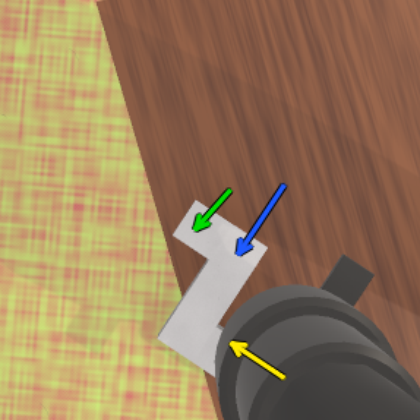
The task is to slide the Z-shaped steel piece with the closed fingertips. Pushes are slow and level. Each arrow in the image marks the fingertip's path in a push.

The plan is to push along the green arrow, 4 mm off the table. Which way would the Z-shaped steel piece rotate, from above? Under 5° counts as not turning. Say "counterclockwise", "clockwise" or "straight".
counterclockwise
